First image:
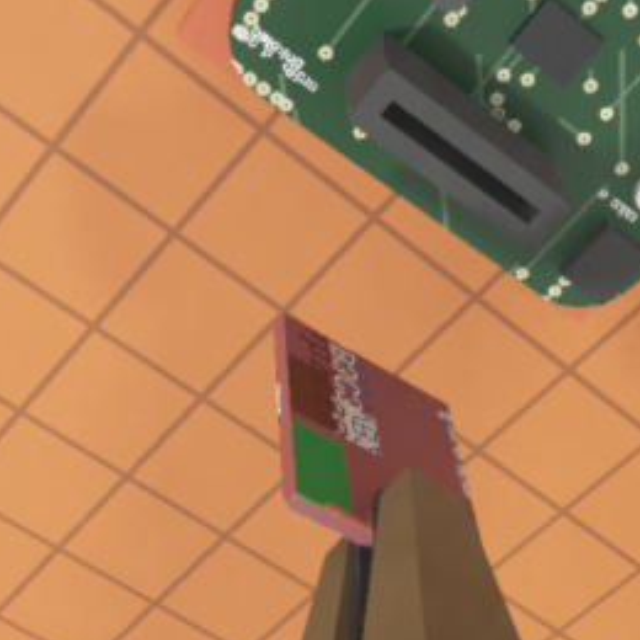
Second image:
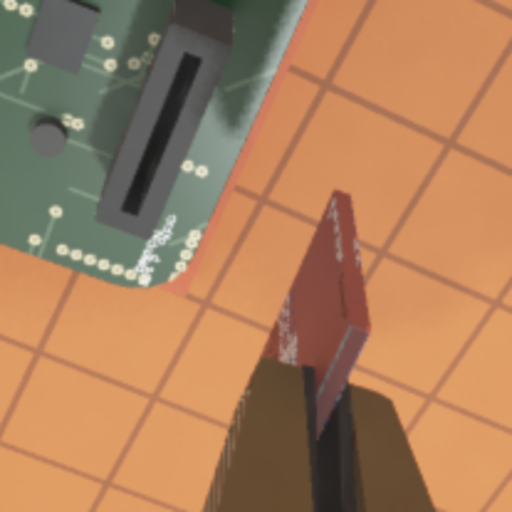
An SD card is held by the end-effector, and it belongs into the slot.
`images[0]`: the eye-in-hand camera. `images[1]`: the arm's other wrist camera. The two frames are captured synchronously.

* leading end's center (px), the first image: (363, 365)
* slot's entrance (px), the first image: (462, 164)
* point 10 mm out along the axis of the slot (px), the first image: (471, 199)
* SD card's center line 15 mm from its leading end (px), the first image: (375, 443)
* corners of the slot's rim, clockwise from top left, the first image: (392, 99), (541, 210), (527, 225), (379, 115)
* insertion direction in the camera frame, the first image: [-0.03, -0.58, 0.81]
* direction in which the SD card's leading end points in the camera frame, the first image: [-0.08, -0.60, 0.80]
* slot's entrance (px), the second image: (160, 137)
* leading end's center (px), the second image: (303, 277)
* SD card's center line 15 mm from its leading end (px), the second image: (307, 341)
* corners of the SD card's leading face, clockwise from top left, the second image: (334, 187), (350, 194), (275, 360), (259, 355)
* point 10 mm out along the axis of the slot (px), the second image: (153, 170)
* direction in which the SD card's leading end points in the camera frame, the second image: [0.00, -0.47, 0.88]
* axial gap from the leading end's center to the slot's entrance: 21.3 mm
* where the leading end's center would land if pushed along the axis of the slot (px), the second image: (301, 197)
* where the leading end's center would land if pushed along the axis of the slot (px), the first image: (356, 277)
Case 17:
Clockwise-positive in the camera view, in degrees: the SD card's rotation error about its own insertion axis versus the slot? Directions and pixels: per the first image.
-1.9°
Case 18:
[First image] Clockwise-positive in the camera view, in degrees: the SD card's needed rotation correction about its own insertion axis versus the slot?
1.9°
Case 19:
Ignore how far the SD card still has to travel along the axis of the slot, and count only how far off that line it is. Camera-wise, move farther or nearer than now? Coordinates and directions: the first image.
Nearer
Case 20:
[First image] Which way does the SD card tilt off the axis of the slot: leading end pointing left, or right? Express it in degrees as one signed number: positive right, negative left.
-2.5
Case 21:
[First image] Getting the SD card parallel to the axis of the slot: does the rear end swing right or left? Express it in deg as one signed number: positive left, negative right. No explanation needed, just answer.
2.5
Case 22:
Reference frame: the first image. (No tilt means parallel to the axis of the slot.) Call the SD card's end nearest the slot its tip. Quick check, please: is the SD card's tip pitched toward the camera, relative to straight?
Yes
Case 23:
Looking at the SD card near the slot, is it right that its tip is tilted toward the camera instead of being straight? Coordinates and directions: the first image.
Yes
